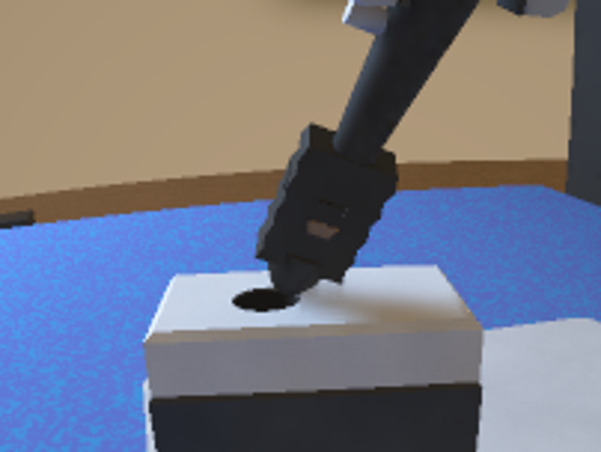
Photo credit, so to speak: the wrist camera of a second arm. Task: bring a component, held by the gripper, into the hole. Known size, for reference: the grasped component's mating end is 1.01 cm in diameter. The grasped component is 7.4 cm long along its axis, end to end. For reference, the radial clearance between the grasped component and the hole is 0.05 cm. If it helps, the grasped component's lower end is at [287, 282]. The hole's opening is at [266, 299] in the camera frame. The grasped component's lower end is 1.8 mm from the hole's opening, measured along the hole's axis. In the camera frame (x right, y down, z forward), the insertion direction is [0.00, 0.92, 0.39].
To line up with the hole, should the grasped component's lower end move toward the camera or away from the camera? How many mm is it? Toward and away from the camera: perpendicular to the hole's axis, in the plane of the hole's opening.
toward, 3 mm

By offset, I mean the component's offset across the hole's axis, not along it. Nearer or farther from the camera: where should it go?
nearer

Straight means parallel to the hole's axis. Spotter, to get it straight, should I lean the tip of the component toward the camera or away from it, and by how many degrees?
Toward the camera, 25.3°

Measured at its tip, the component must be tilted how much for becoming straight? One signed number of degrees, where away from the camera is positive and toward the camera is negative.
-25.3°

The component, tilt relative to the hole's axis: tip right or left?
left

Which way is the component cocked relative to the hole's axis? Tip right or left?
left

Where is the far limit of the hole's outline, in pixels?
[266, 288]

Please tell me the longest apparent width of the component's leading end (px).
35 px

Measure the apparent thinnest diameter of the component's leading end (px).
23 px

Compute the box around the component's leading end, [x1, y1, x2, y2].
[270, 270, 303, 295]

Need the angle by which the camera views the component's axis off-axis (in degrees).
49.7 degrees

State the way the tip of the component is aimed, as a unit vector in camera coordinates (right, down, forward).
[-0.40, 0.64, 0.65]

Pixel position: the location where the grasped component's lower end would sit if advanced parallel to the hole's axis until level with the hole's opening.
[287, 292]
